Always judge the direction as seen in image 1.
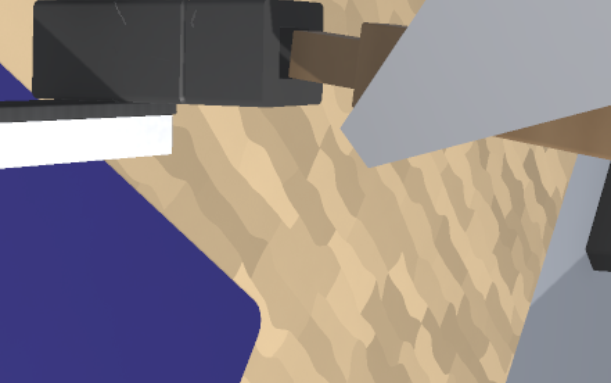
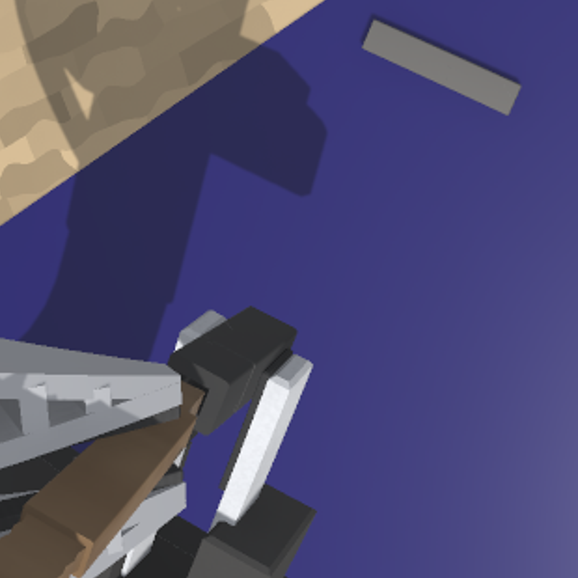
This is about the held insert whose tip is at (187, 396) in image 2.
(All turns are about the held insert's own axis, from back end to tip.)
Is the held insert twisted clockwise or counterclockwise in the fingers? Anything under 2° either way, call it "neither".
Clockwise
